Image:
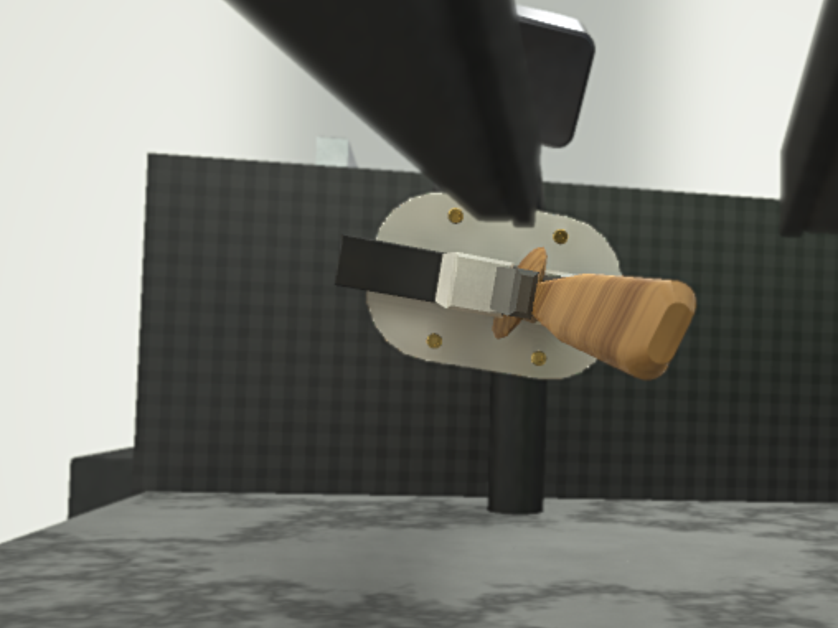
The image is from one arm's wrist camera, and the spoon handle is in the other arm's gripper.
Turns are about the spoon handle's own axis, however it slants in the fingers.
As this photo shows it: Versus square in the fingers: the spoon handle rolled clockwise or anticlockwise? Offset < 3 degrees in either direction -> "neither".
clockwise
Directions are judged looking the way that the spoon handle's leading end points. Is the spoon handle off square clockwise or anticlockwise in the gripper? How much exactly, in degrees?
anticlockwise, 16 degrees
